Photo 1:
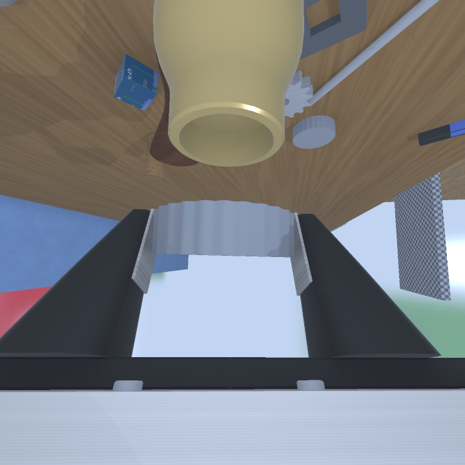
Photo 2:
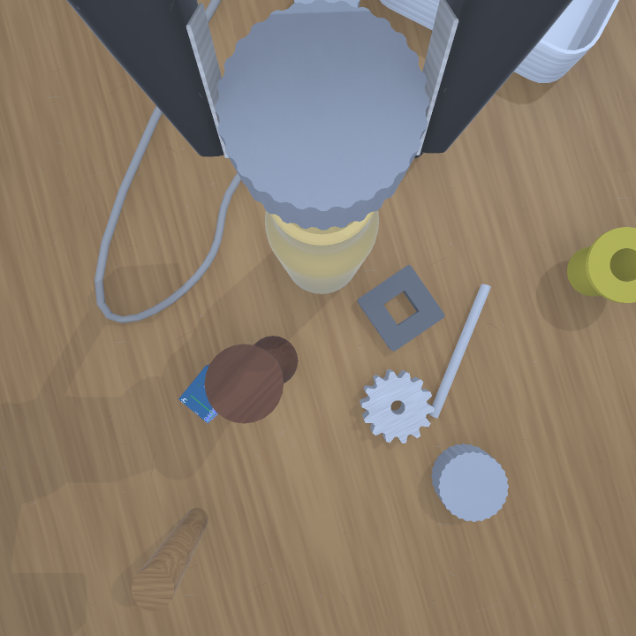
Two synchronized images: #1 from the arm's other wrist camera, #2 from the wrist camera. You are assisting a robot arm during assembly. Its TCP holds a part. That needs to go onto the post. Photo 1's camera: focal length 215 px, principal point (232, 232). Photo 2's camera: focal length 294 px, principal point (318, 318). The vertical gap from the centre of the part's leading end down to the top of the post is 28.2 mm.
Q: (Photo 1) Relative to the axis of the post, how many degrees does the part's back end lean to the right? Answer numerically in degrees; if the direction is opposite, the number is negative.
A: 0

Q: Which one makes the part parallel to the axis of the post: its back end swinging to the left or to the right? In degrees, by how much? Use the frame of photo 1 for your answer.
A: 0°

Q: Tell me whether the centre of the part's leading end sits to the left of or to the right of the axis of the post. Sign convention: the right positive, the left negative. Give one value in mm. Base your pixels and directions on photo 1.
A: 0.0
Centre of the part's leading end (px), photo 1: (224, 217)
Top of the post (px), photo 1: (226, 144)
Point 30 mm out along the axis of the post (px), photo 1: (224, 222)
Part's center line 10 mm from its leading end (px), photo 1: (224, 244)
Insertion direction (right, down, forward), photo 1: [0.02, -0.99, 0.11]
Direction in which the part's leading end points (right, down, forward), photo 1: [0.03, -0.99, 0.11]
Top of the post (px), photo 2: (321, 187)
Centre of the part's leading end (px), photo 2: (321, 142)
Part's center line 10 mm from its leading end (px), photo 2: (321, 116)
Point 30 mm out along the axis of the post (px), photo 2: (321, 136)
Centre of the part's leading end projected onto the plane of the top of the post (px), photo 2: (321, 188)
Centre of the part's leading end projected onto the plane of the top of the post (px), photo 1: (226, 144)
